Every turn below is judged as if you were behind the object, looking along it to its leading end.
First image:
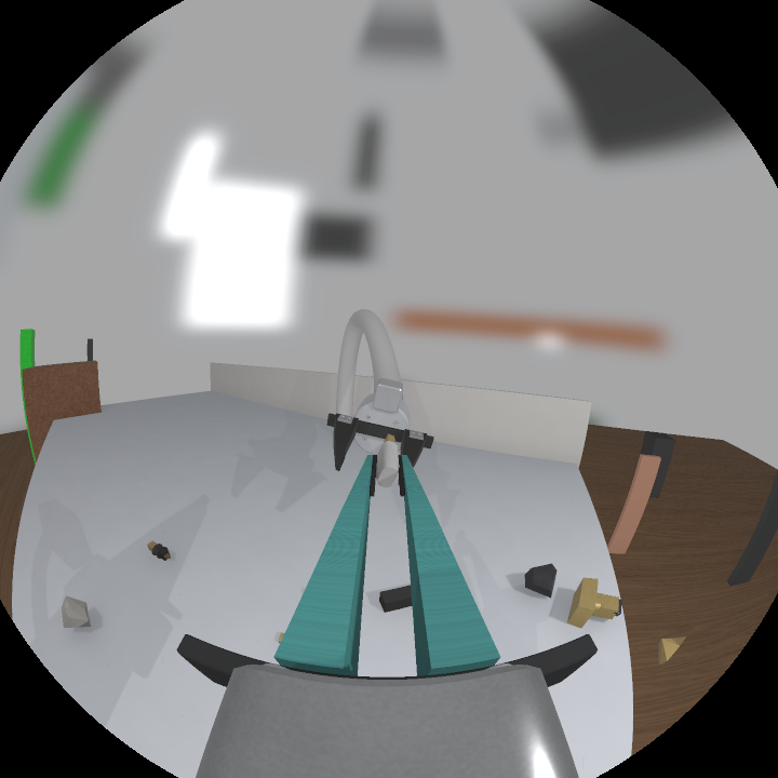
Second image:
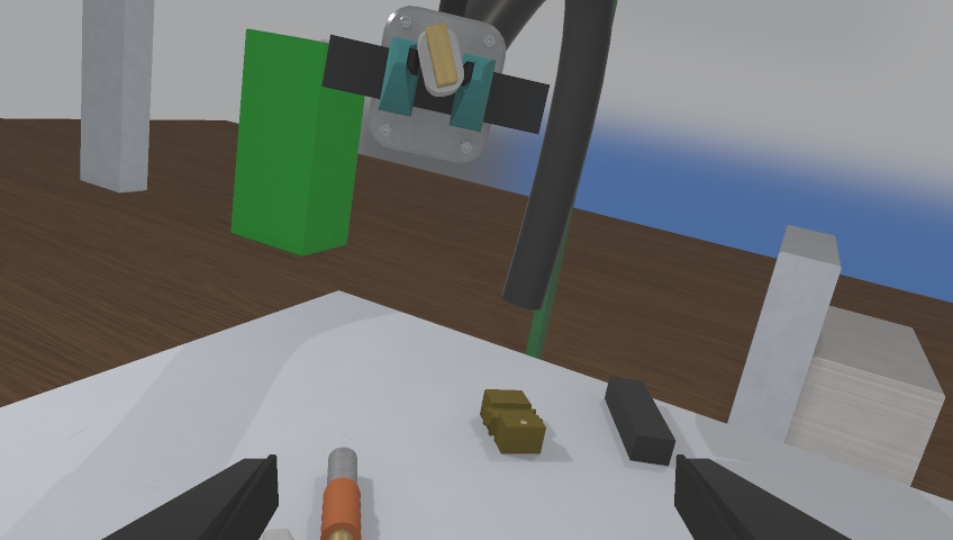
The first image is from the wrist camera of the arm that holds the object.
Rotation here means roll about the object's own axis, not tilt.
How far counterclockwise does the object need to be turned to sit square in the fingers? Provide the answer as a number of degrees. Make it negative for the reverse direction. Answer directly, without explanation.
24.6
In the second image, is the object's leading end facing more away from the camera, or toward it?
Toward
